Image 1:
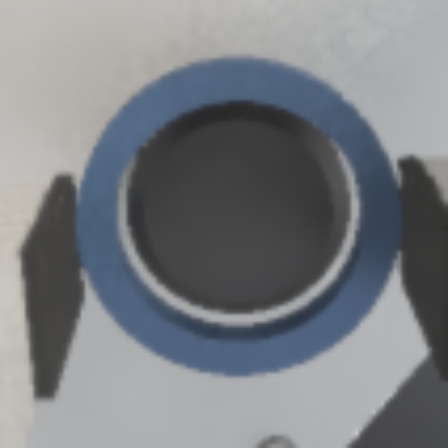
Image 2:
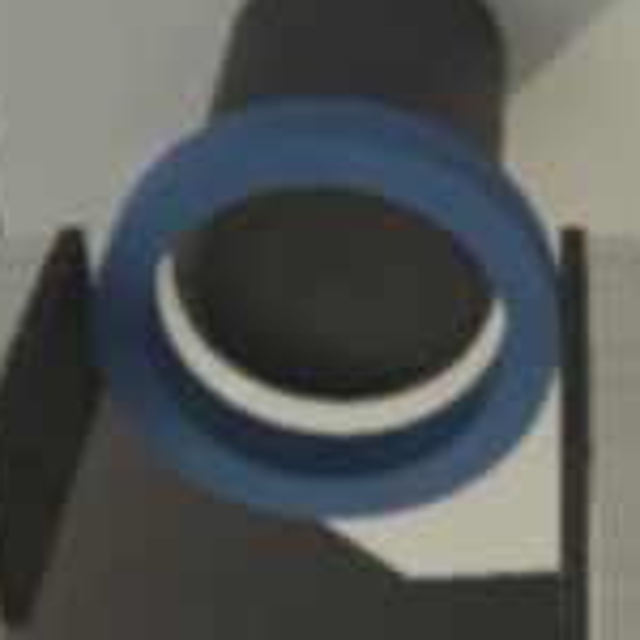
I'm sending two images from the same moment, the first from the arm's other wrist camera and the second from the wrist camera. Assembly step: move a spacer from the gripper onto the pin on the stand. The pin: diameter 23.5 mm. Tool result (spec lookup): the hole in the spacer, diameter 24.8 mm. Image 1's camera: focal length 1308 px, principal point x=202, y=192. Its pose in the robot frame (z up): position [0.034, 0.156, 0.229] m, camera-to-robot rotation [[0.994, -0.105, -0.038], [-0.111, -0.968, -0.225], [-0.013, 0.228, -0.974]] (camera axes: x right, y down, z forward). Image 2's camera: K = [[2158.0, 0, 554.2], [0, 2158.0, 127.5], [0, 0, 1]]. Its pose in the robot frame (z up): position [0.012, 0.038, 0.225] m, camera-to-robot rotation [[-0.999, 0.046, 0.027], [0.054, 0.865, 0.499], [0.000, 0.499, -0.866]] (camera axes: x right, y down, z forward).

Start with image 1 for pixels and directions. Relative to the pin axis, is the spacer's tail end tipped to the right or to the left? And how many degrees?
0 degrees
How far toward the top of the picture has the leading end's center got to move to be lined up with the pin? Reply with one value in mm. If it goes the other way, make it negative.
-0.2
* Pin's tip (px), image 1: x=238, y=212
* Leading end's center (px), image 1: x=237, y=210
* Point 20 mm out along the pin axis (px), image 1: x=241, y=267
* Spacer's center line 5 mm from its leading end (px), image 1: x=238, y=222
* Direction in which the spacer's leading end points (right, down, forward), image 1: [0.01, -0.23, 0.97]
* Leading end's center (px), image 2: x=333, y=293
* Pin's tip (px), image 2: x=332, y=289
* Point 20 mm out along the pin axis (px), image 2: x=304, y=468
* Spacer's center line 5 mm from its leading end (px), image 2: x=326, y=334
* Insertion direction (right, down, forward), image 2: [0.00, -0.50, 0.87]
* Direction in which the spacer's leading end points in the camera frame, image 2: [0.00, -0.50, 0.87]
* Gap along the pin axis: 0.2 mm
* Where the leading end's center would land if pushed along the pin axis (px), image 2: x=333, y=292
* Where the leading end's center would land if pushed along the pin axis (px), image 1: x=237, y=210
